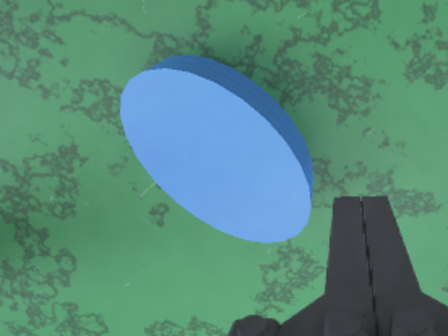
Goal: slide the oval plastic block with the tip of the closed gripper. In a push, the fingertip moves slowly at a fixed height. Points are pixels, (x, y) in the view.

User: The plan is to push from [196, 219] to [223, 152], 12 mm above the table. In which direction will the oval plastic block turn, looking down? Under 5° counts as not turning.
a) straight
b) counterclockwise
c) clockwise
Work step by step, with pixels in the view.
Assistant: In the view, it goes mostly up.
The center of mass is at [226, 148]. Projected to the push's height, it's at [229, 143].
The push's line passes through the center of mass.
Pushing up, through the center of mass, slides it with almost no turn.
Answer: a
